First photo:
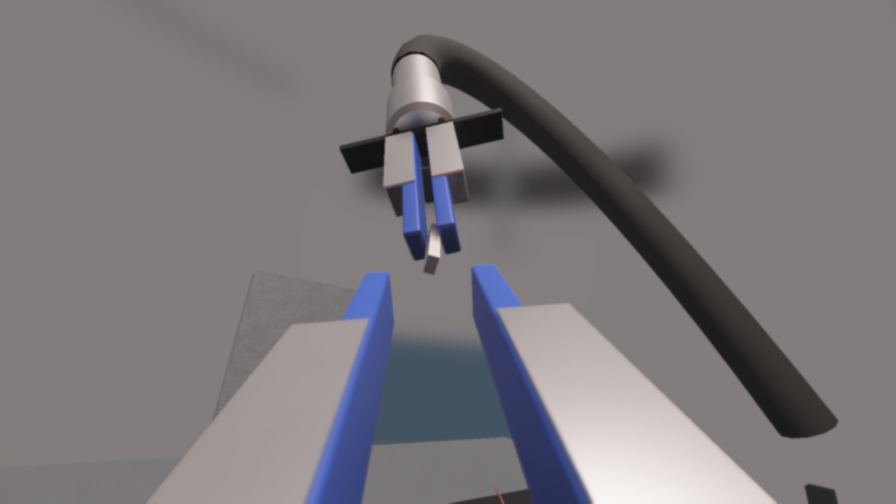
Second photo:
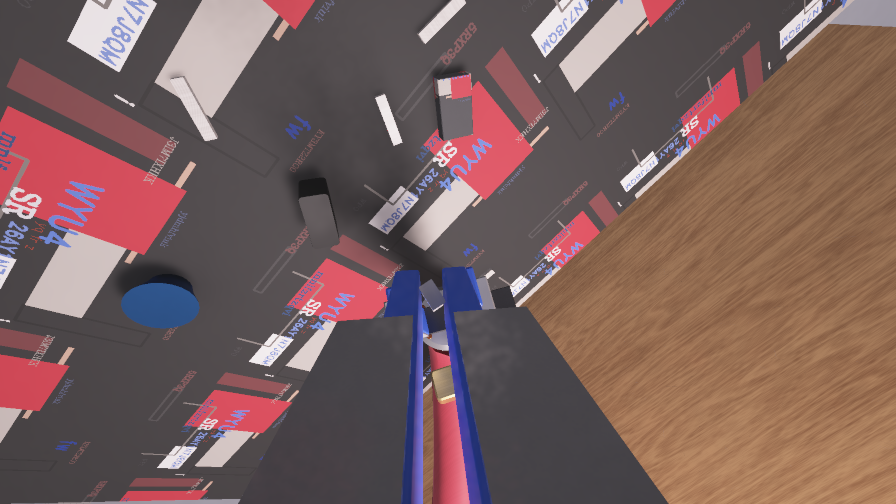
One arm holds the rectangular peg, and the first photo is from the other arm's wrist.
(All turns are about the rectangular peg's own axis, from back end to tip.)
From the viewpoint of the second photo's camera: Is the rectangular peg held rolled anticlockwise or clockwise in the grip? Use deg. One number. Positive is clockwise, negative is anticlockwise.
-29
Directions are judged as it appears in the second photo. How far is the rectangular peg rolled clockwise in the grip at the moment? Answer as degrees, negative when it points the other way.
-29
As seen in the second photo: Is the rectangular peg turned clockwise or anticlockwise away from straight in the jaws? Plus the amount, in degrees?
29° anticlockwise
